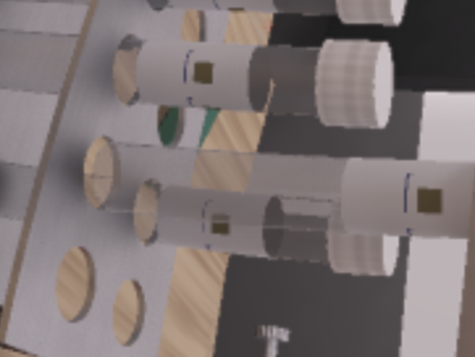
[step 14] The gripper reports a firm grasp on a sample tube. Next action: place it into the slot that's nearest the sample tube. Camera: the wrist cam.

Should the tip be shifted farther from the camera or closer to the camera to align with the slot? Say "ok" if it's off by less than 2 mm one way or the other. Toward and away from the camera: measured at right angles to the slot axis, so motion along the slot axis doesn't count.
farther
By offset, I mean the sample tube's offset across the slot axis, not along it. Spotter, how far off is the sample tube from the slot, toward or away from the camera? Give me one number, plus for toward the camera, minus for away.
+4.3 mm
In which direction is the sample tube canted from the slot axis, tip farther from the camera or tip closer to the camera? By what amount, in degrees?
1° farther
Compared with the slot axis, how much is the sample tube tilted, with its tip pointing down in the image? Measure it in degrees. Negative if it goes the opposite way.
1
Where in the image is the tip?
(108, 175)
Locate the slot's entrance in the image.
(102, 173)
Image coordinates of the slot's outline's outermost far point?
(120, 175)
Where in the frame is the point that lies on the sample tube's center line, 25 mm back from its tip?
(205, 185)
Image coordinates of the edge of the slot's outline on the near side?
(83, 170)
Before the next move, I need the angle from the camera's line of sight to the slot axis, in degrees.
59
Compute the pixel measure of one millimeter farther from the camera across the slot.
2.1
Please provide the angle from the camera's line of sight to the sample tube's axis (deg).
59
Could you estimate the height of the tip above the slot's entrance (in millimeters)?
4.1
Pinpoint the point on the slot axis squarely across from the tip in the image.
(117, 174)
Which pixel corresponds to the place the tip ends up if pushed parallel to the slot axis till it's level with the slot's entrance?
(93, 173)
